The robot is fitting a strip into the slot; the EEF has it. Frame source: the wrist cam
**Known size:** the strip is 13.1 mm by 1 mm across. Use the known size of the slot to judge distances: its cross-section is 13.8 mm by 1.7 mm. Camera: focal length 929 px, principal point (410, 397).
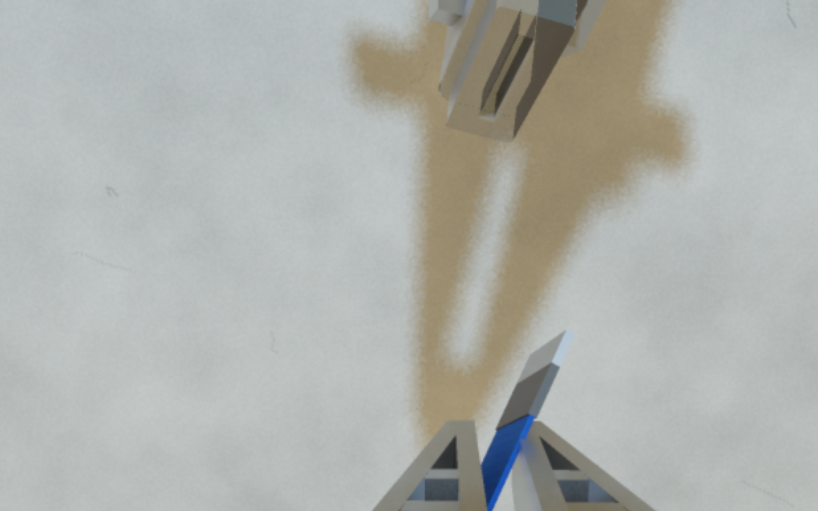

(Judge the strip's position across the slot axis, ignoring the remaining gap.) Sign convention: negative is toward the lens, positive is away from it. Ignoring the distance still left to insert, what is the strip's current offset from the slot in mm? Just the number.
11.3
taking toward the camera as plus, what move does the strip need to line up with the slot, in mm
+11.3 mm
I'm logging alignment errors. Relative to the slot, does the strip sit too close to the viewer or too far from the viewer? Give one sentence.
It sits too far from the viewer.
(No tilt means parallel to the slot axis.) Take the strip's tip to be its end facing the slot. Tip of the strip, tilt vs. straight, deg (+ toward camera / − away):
6°
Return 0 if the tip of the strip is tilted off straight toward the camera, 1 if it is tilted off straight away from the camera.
0
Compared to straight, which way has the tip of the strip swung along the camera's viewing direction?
Toward the camera
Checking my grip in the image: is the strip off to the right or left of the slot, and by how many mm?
Right, 7.9 mm
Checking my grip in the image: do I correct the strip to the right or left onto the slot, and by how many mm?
Left, 7.9 mm
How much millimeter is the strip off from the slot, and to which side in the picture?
7.9 mm to the right
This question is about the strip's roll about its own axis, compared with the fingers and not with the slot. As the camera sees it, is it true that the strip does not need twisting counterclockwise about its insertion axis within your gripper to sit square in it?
No
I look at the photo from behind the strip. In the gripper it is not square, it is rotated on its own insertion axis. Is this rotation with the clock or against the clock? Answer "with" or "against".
with
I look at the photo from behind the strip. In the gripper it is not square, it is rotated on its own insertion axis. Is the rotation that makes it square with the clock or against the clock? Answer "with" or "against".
against
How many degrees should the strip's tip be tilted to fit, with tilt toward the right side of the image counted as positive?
-19°
